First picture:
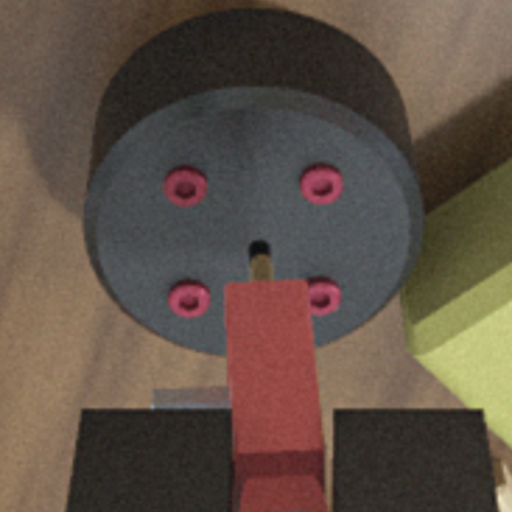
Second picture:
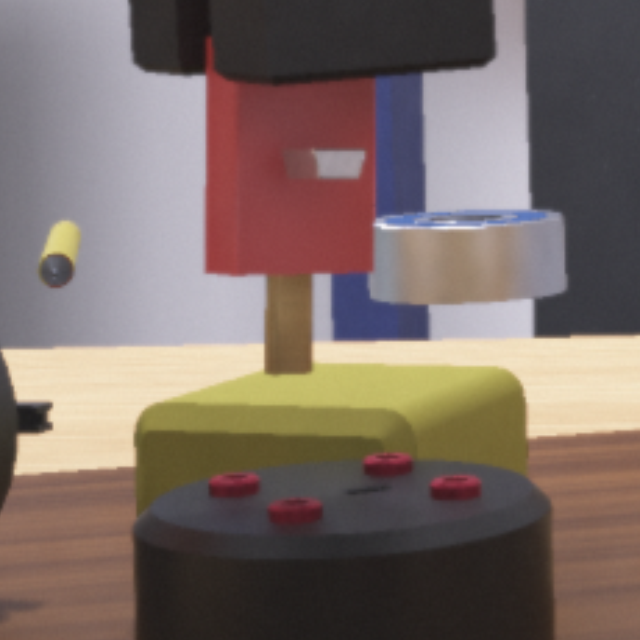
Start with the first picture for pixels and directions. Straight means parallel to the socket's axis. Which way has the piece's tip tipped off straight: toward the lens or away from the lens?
Toward the lens, by 3.2°.
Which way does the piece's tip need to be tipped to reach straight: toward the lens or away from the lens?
Away from the lens, by 3.2°.
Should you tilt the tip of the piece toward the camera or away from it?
away
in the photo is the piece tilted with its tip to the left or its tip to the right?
left
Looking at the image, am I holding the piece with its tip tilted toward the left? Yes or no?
Yes
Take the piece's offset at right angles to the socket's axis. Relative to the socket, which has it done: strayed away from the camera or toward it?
toward
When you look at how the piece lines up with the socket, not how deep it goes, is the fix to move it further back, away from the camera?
Yes
